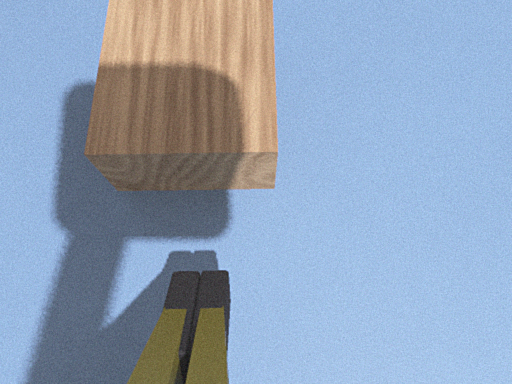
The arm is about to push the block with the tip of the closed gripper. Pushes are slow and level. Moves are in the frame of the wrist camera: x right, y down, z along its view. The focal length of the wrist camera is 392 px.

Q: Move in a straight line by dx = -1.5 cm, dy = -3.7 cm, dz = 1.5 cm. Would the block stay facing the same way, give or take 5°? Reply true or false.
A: false
